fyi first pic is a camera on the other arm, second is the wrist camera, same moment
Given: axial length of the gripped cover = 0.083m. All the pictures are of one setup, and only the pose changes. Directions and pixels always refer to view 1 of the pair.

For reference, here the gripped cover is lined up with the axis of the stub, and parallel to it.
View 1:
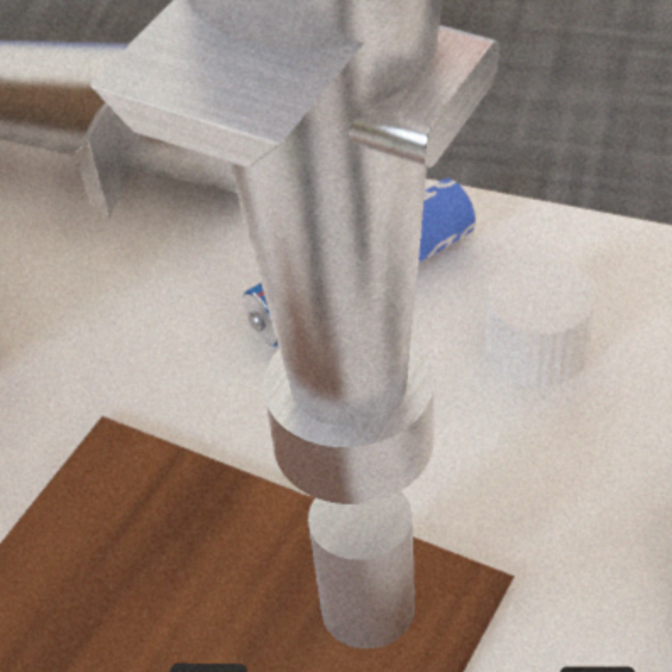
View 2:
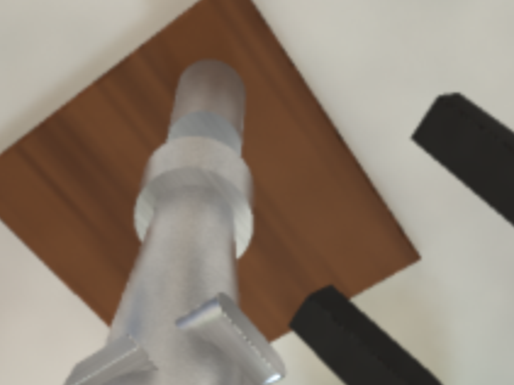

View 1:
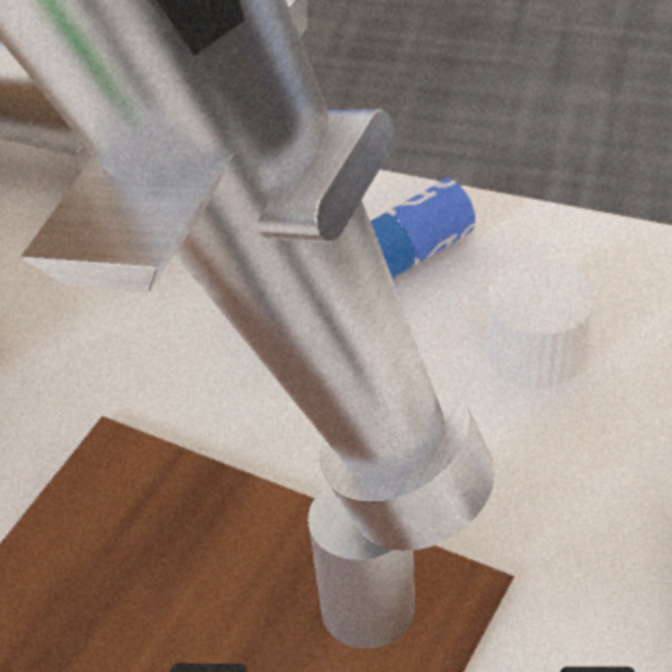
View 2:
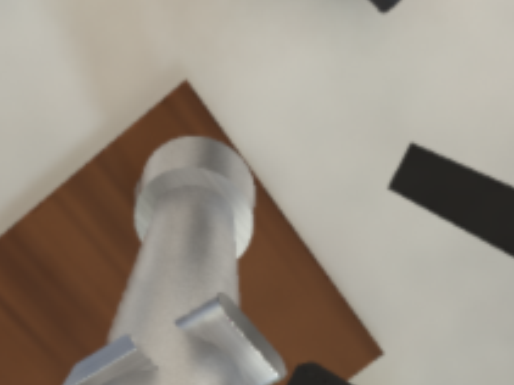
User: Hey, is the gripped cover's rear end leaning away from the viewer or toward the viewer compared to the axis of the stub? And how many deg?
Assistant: Away, 2.5°
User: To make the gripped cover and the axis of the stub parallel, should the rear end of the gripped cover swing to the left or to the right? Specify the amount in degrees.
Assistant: Right, 19.3°
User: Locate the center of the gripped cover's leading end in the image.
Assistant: [422, 488]
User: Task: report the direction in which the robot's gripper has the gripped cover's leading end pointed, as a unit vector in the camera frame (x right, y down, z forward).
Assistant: [0.36, 0.53, 0.77]
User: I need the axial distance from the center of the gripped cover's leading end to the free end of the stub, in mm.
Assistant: 5.5 mm

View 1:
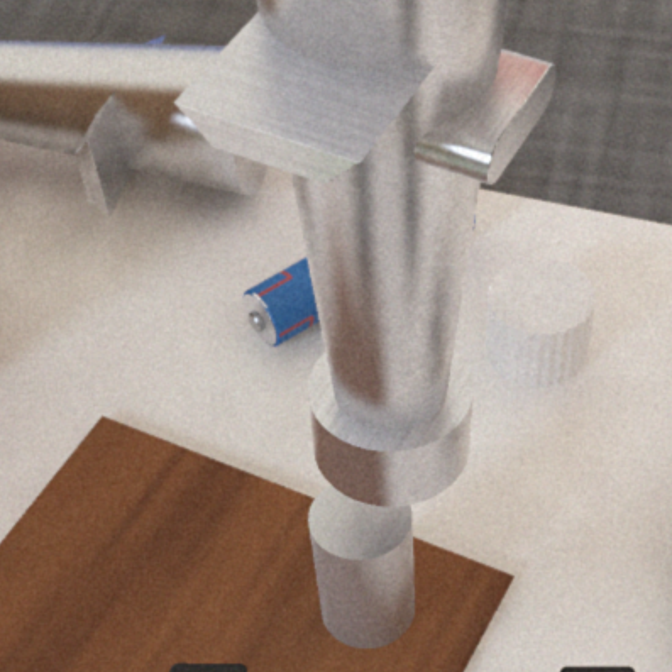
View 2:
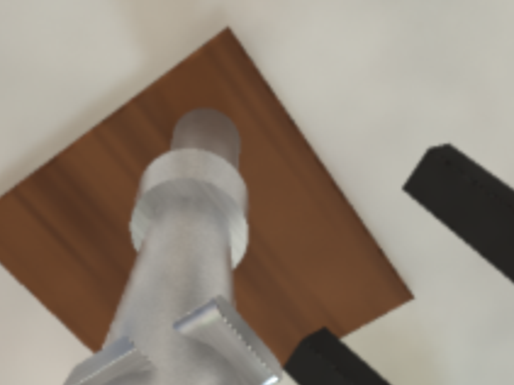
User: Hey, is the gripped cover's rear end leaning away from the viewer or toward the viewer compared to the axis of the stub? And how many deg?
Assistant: Away, 0.1°
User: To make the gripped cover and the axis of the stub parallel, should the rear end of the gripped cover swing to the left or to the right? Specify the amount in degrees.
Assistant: Left, 1.0°
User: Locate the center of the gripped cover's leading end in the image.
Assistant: [391, 445]
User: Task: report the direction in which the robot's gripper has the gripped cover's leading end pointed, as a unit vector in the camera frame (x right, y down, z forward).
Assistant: [0.01, 0.54, 0.84]
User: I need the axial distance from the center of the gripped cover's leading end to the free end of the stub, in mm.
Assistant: 11.7 mm

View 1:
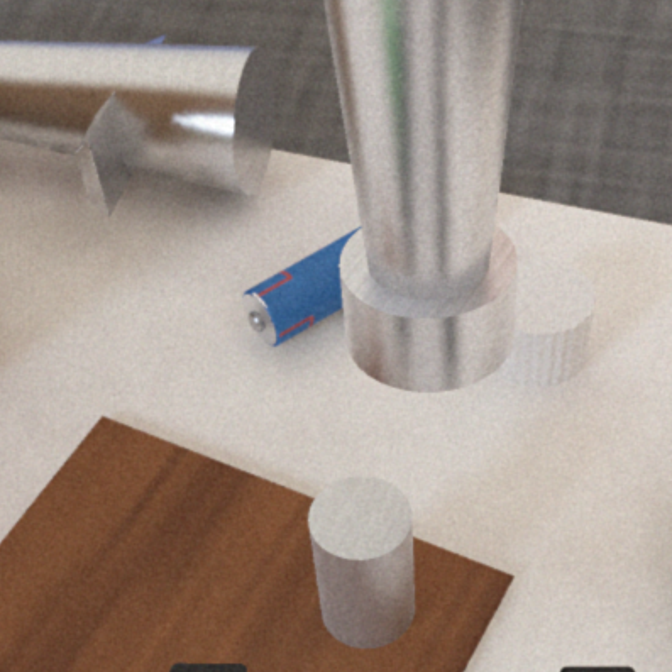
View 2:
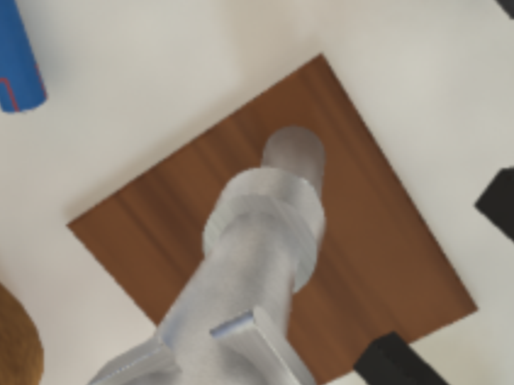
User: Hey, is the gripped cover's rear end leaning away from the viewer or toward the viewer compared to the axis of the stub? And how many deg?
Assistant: Away, 5.3°
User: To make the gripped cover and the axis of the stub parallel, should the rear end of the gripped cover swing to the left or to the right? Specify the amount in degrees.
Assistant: Right, 0.3°
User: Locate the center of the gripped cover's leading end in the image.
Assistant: [430, 336]
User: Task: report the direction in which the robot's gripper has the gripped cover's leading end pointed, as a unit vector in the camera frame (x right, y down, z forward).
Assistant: [0.03, 0.62, 0.79]
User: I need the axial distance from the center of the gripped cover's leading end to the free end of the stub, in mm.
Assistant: 27.1 mm

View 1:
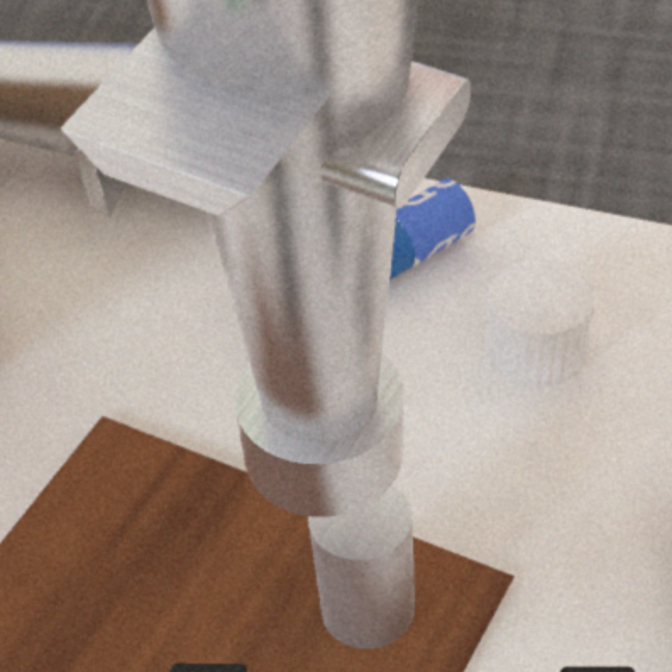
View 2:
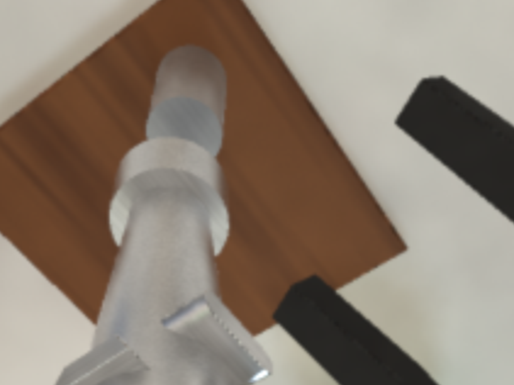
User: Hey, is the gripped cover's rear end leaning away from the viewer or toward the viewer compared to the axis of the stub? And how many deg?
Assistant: Toward, 2.4°
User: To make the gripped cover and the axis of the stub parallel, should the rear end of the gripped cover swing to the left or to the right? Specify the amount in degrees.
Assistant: Left, 1.1°
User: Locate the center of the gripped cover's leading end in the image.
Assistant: [324, 452]
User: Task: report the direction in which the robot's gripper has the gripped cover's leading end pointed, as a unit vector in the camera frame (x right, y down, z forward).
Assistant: [0.00, 0.51, 0.86]
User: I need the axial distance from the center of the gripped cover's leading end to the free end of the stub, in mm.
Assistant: 14.0 mm

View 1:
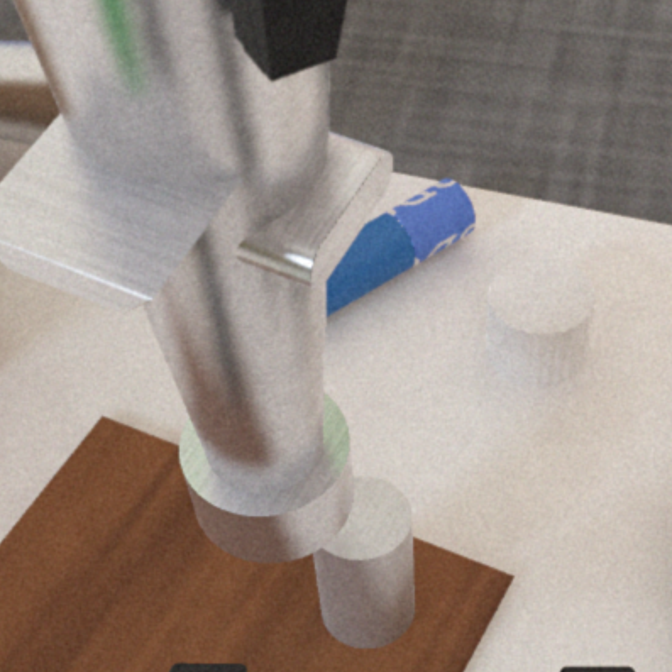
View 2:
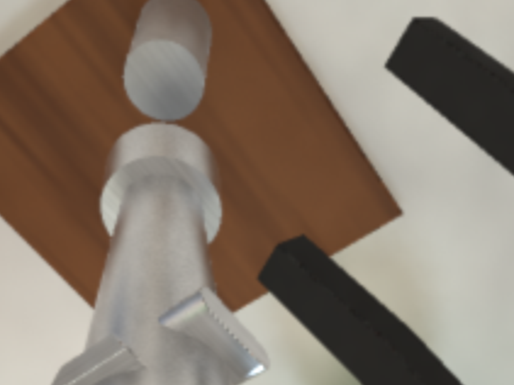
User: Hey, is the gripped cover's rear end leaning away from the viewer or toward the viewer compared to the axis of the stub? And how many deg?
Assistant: Toward, 4.6°
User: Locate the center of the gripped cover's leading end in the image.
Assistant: [274, 494]
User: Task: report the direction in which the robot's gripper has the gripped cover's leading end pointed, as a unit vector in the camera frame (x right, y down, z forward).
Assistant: [0.02, 0.47, 0.88]
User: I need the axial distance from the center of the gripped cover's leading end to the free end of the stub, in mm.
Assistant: 12.1 mm
